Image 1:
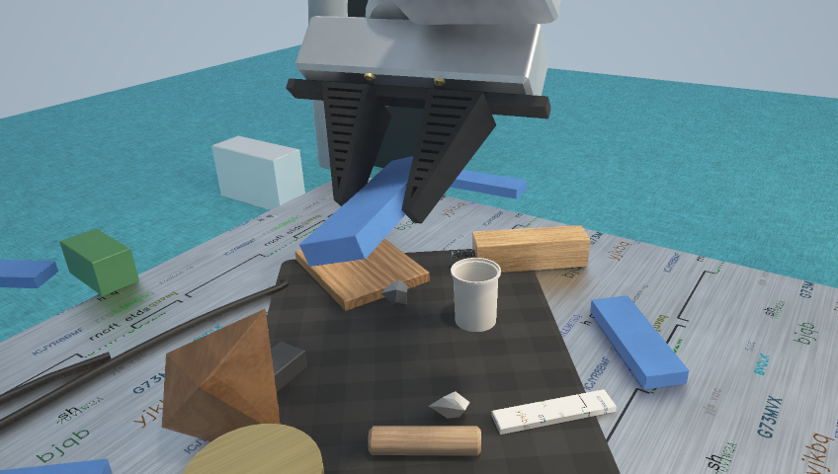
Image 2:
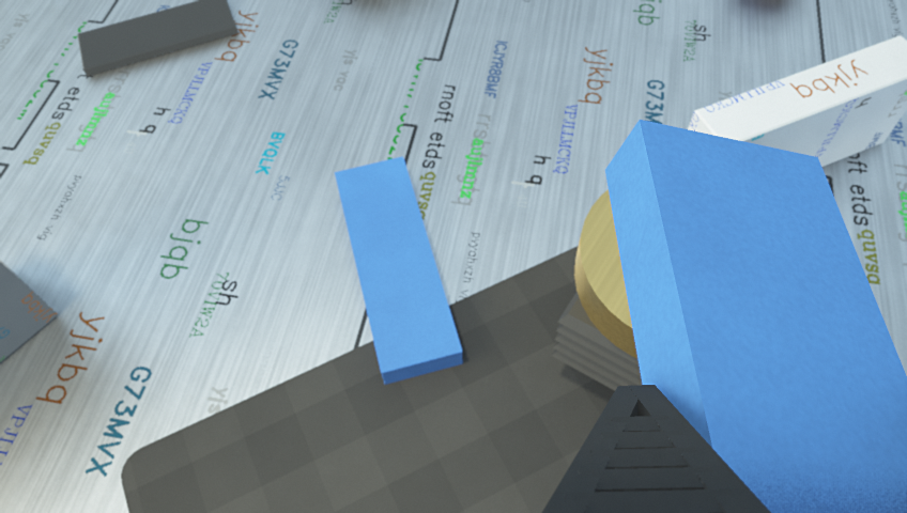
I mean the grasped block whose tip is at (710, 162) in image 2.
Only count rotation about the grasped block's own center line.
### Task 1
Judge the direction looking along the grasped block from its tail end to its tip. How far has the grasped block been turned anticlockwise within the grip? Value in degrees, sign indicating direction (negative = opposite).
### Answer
-18

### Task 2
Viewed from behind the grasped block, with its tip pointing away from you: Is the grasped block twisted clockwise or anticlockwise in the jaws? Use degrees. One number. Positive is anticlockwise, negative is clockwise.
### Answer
-18

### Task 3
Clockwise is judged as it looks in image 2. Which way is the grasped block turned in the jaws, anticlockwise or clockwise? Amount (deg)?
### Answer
clockwise, 18°

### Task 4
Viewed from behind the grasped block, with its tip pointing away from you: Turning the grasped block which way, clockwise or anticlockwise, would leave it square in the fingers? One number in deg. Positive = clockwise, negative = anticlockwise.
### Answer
-18
